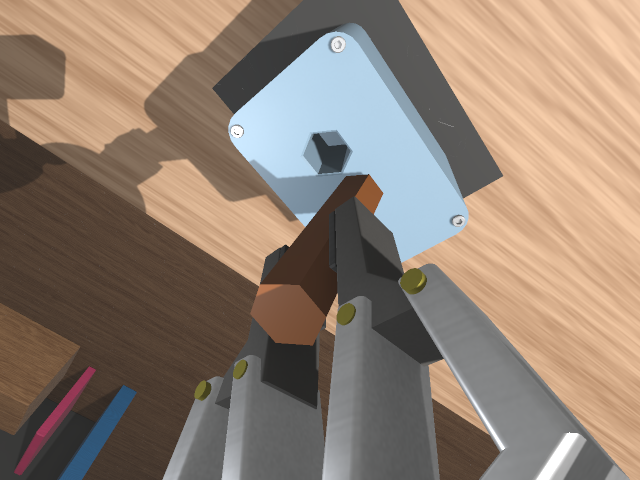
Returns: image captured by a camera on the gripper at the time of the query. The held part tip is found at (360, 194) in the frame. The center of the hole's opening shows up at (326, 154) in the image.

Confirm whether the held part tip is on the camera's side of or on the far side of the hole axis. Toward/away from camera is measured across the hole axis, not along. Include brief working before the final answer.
Tip at (360, 194), hole at (326, 154)
Gap along the axis ≈ 4.2 mm
Pushed straight in, it lands at (360, 190)
Its miss has a component of 28.1 px away from the camera
Scale that way ≈ 2.32 px/mm
Offset = 28.1 / 2.32 = 12.1 mm
Answer: far side
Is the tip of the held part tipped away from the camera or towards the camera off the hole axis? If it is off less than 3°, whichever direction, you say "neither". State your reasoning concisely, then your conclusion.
If it were straight, the held part would be seen about 25° from end-on
It's seen about 23° from end-on
Its tail end leans 25 - 23 = 2° towards the camera, so its tip points away from the camera
Answer: neither
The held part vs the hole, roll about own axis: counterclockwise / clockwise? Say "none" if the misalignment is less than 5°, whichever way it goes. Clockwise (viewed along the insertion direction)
none
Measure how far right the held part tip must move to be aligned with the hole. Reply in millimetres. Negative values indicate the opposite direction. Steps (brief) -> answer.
Tip at (360, 194), hole at (326, 154)
Gap along the axis ≈ 4.2 mm
Pushed straight in, it lands at (360, 190)
Its miss has a component of 41.6 px right
Scale that way ≈ 2.47 px/mm
Offset = 41.6 / 2.47 = 16.8 mm
Answer: -16.8
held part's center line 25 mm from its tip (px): (345, 218)
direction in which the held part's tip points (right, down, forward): [0.29, -0.44, 0.85]
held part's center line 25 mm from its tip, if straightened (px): (356, 224)
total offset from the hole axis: 20.7 mm
